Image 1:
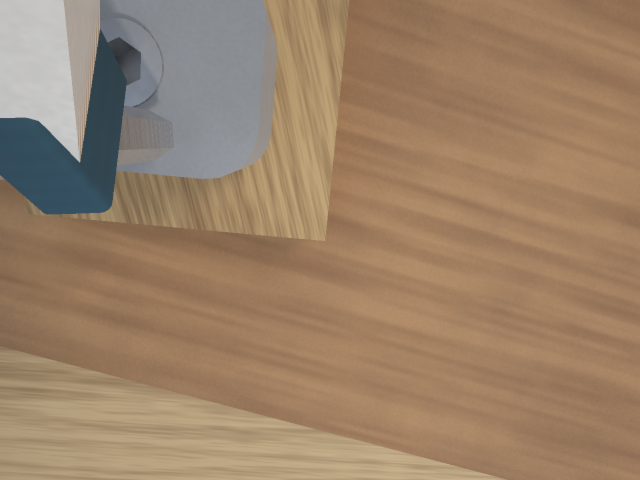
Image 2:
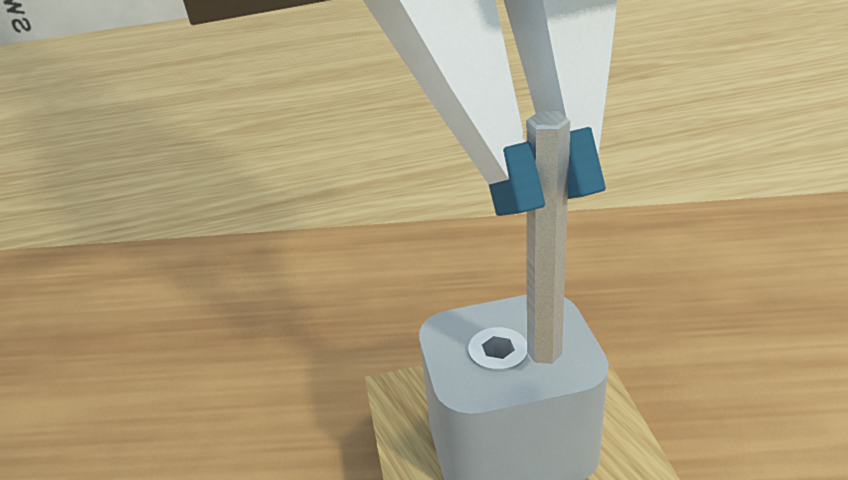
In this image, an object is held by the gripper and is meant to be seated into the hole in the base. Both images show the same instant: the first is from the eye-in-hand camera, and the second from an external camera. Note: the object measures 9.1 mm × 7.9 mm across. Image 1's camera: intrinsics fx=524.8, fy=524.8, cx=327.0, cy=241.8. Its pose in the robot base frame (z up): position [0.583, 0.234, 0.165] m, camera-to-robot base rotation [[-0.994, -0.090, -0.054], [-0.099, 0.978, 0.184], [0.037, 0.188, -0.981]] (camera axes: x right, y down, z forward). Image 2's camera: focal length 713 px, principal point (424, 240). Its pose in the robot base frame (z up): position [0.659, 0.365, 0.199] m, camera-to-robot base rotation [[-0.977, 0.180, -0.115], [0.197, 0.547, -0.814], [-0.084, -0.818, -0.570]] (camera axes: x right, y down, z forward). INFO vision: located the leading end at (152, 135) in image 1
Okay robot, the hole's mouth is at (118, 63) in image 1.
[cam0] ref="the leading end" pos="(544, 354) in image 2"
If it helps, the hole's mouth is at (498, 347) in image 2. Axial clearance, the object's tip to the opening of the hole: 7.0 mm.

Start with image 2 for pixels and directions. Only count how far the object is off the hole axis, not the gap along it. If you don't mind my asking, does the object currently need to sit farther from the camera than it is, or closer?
farther
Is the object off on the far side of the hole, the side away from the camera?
No
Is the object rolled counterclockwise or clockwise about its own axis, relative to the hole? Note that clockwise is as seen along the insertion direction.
counterclockwise
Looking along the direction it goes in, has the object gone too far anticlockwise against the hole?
Yes
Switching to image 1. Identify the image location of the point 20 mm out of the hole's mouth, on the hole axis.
(72, 44)
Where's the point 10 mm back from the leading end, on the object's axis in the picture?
(135, 135)
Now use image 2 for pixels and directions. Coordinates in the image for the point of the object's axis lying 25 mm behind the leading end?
(545, 278)
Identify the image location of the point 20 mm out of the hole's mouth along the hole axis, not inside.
(496, 292)
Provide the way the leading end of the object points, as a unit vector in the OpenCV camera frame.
[0.08, 0.82, 0.57]
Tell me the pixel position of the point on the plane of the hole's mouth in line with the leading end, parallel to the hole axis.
(544, 373)
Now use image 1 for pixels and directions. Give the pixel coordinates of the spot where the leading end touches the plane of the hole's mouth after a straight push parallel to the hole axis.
(162, 136)
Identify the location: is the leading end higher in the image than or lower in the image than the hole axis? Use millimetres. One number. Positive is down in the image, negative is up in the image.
11.5
